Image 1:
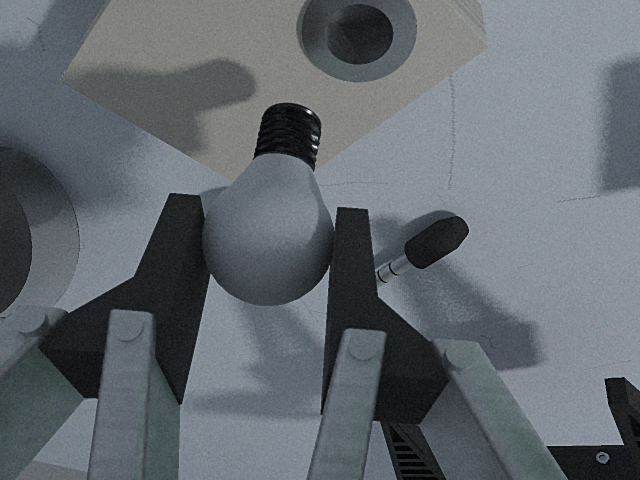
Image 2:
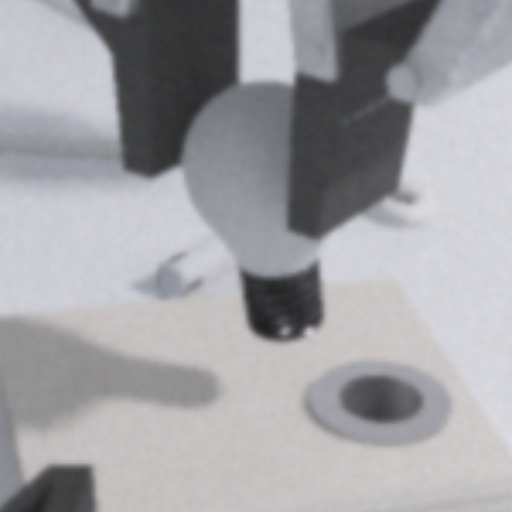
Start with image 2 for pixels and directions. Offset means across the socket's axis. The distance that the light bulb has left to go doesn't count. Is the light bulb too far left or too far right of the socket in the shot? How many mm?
Left, 18 mm
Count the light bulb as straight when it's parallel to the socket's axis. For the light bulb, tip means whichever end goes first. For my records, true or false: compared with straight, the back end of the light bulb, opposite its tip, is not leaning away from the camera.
True
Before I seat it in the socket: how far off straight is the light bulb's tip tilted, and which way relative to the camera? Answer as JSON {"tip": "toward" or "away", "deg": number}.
{"tip": "away", "deg": 5}
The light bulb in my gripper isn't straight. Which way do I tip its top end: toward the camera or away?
Away from the camera.
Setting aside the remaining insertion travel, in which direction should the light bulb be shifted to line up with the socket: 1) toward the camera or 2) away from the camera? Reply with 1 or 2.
2
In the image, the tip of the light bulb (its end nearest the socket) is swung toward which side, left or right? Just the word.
right
